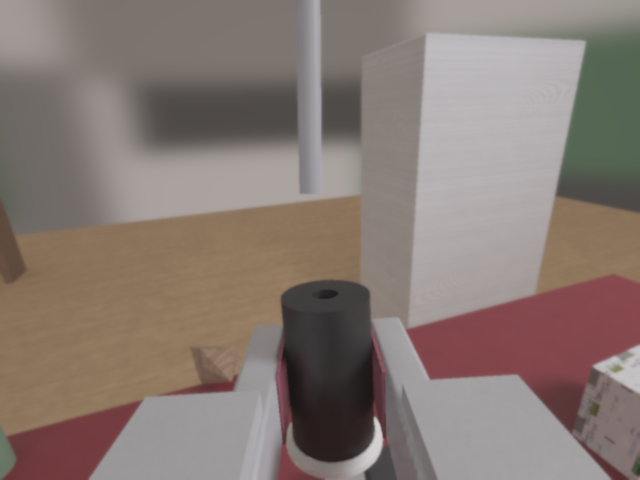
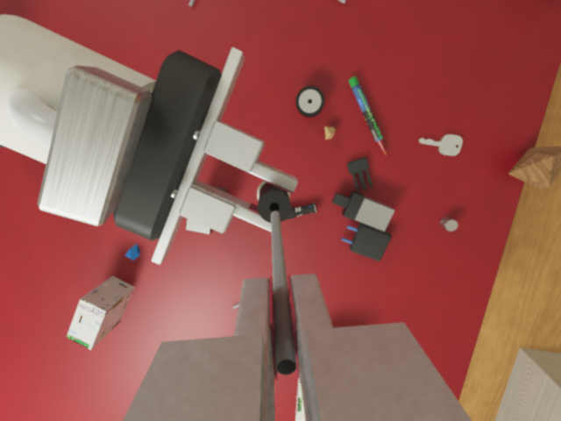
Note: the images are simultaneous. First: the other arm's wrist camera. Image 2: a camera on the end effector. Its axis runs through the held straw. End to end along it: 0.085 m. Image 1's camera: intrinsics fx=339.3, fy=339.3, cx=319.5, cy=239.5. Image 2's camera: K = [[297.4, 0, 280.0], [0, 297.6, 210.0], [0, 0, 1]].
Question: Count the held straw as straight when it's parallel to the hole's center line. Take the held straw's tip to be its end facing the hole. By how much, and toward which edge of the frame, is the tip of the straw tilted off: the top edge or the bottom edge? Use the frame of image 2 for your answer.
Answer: 3.6° toward the top edge

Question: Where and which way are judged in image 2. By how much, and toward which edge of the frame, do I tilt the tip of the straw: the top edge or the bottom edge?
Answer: 3.6° toward the bottom edge

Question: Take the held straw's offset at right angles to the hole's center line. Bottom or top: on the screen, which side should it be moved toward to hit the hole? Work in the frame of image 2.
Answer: bottom

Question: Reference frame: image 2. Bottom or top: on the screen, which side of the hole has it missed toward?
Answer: top
